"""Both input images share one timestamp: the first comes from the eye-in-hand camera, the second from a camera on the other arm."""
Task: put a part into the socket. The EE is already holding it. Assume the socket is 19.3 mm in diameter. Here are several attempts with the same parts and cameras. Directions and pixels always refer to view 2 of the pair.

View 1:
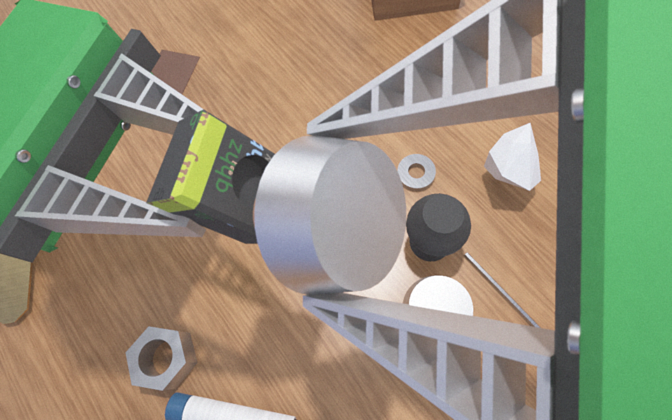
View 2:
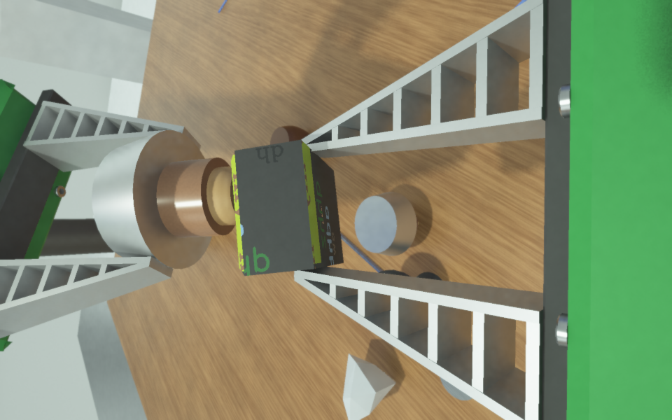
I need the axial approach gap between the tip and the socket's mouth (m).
0.0094

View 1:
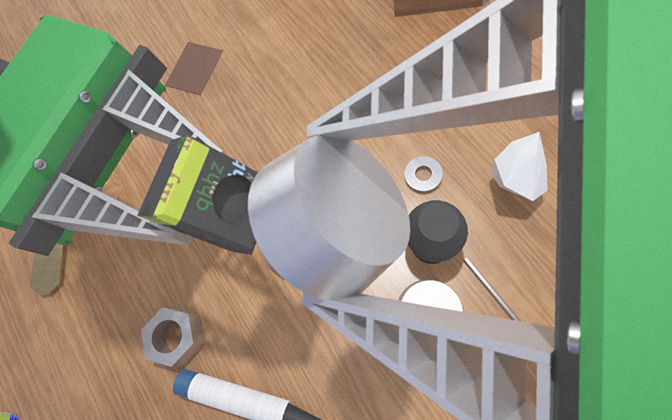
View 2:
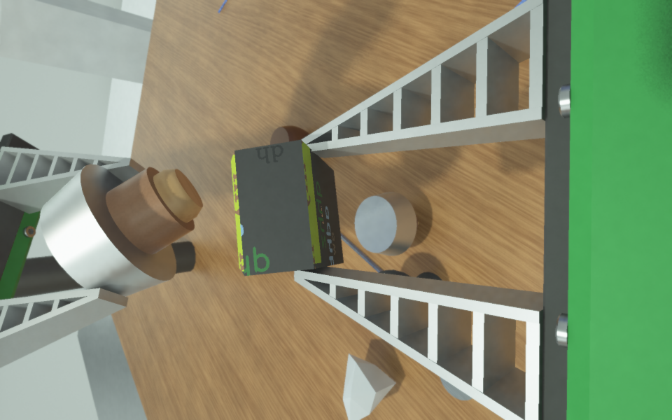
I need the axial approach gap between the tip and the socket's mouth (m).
0.0296

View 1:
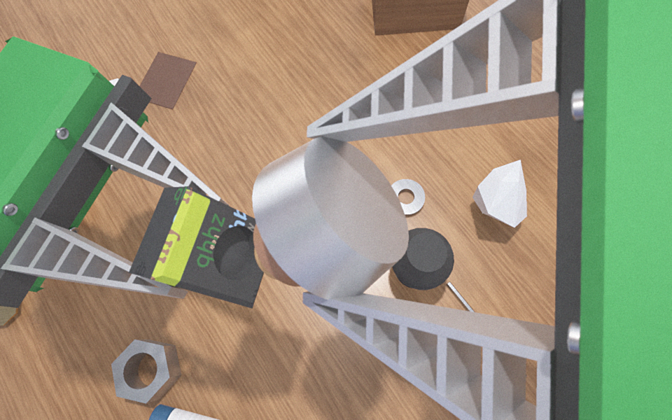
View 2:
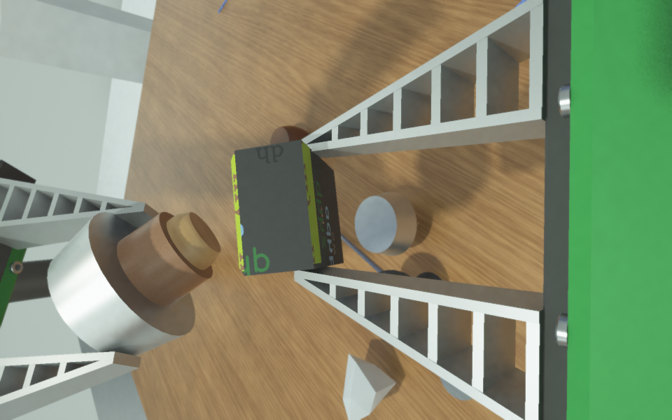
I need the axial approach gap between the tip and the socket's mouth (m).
0.0209

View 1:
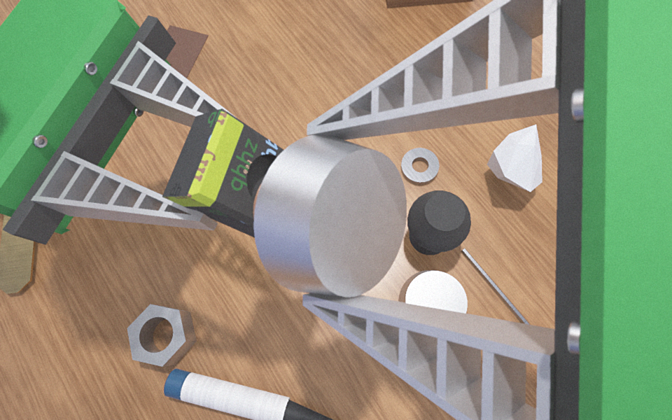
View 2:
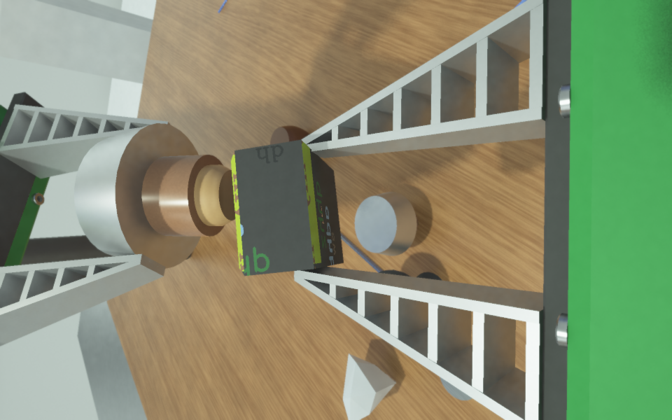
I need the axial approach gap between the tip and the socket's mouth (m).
0.0100
